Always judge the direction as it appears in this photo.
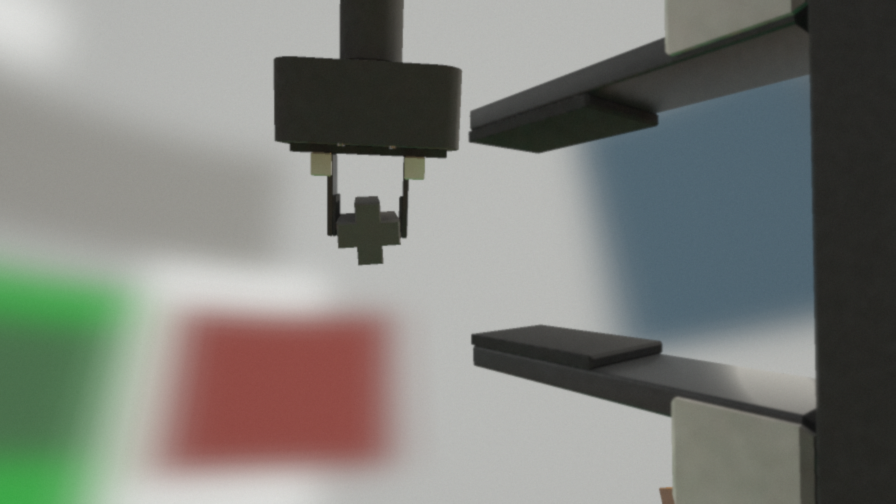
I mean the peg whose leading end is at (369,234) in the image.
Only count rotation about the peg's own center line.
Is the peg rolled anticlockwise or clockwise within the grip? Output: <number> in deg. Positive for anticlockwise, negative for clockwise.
4
